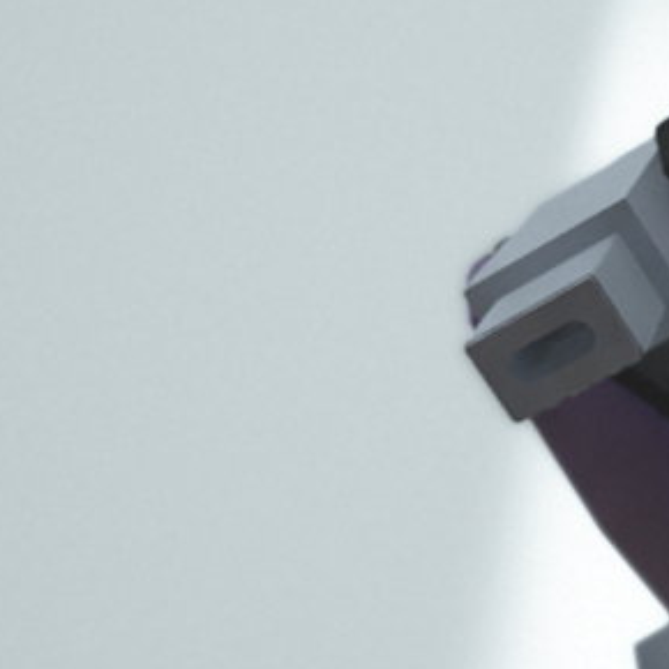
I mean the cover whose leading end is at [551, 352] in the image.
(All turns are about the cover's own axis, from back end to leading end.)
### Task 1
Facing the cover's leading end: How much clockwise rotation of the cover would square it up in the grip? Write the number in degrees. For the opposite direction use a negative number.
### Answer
-6

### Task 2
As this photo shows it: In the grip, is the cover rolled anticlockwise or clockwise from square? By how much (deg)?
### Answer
6 degrees clockwise

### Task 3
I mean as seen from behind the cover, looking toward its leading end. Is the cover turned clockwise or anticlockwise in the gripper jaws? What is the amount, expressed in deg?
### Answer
6 degrees anticlockwise
